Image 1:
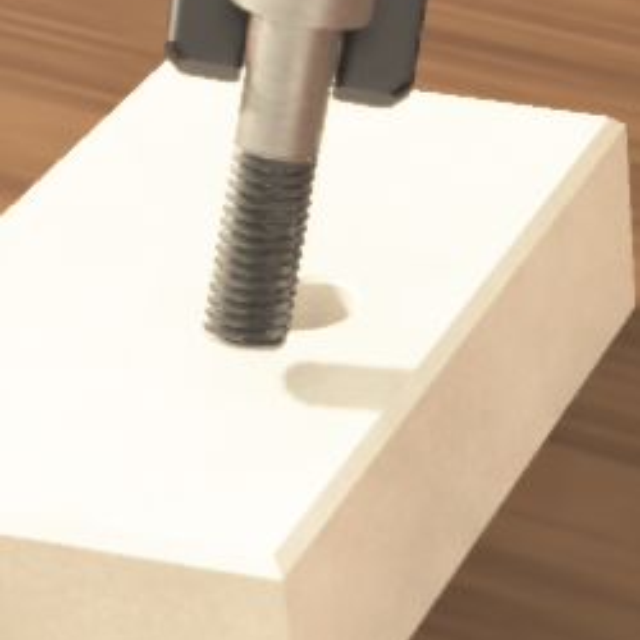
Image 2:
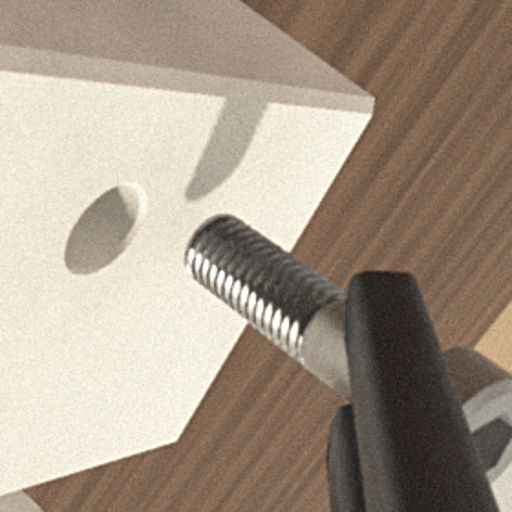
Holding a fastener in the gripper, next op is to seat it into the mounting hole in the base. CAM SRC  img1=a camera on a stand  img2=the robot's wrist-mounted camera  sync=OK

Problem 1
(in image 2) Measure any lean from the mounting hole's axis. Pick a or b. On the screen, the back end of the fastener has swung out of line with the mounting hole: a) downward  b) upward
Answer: b
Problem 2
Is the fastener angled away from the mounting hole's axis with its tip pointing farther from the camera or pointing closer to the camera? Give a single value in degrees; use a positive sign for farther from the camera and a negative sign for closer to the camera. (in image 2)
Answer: 18
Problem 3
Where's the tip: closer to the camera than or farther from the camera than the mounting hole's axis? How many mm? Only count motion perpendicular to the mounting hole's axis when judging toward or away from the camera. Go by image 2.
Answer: Farther, 12.1 mm
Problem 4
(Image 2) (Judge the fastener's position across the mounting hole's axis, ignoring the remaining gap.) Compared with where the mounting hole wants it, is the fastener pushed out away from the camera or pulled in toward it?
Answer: Pushed out
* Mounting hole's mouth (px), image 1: (306, 302)
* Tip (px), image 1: (244, 337)
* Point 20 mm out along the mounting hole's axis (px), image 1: (285, 119)
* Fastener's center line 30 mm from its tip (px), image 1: (297, 29)
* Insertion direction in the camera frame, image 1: [-0.03, 0.84, 0.54]
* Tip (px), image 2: (213, 246)
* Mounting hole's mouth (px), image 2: (106, 230)
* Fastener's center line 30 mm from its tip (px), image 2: (416, 397)
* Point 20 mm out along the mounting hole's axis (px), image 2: (255, 360)
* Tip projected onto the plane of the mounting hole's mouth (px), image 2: (187, 224)
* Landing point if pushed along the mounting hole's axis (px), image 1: (249, 373)
